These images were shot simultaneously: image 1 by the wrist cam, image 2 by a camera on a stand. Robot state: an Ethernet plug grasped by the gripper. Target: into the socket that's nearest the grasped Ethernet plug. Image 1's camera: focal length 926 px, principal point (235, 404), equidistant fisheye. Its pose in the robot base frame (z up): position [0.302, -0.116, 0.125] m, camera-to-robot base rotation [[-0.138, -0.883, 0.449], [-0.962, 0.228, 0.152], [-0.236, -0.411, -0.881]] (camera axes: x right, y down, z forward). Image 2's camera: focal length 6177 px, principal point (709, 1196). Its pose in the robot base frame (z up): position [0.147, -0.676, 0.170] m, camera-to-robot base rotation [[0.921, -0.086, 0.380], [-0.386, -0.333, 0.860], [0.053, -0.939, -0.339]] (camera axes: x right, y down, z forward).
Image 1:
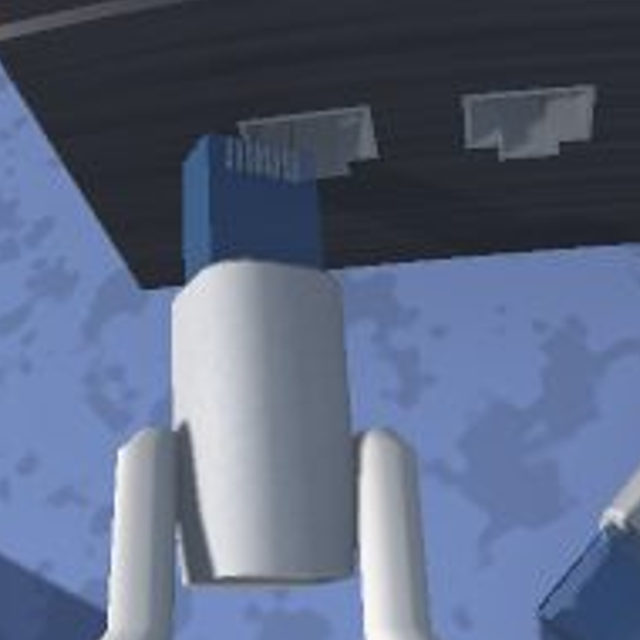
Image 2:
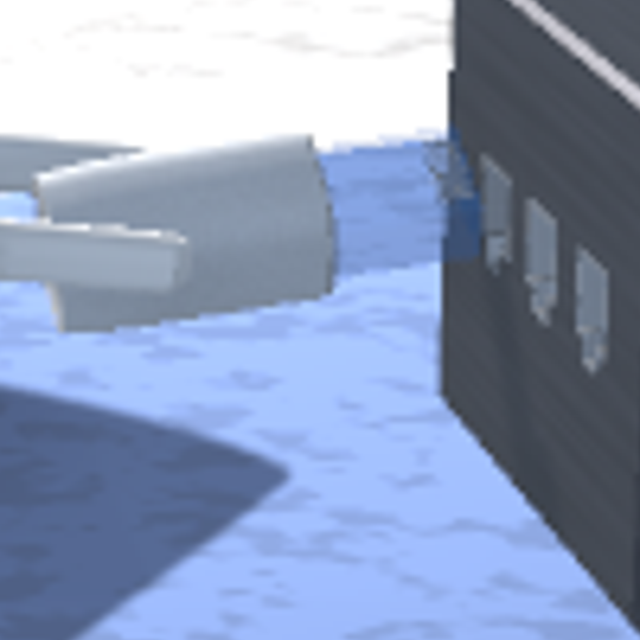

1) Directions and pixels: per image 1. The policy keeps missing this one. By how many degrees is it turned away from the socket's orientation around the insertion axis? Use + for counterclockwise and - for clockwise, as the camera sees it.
-37.1°

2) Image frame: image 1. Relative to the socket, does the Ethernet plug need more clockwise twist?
No.

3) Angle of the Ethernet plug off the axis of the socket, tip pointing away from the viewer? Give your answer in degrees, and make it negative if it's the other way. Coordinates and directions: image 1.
-8.6

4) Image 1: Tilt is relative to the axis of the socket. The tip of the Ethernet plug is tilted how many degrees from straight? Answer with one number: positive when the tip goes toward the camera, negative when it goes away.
+8.6°

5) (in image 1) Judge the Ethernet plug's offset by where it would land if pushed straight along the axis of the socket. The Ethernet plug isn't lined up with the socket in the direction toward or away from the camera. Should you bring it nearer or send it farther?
Nearer

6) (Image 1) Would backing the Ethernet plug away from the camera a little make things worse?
Yes

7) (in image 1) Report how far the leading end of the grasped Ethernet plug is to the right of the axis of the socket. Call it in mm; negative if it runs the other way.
-6

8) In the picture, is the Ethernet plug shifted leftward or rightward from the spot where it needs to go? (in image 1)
It's shifted leftward.

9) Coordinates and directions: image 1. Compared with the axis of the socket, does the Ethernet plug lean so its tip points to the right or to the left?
Left

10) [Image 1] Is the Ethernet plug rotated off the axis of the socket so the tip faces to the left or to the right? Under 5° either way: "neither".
neither
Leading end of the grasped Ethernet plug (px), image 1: (248, 156)
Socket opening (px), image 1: (309, 139)
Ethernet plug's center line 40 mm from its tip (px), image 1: (266, 556)
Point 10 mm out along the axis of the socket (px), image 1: (311, 218)
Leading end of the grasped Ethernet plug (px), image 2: (468, 189)
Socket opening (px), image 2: (496, 206)
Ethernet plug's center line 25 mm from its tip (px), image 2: (220, 228)
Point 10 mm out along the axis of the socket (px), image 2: (395, 205)
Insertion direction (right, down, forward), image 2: [0.97, -0.03, 0.23]
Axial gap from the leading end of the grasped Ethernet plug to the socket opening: 2 mm
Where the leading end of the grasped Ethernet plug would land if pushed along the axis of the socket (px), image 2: (483, 189)
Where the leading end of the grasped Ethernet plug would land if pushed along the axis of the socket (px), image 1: (248, 145)

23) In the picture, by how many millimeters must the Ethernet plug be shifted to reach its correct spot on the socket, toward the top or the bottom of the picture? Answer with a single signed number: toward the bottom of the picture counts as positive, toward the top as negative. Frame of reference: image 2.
+2 mm

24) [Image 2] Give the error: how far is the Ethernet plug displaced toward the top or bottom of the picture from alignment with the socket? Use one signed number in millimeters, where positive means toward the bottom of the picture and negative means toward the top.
-2 mm
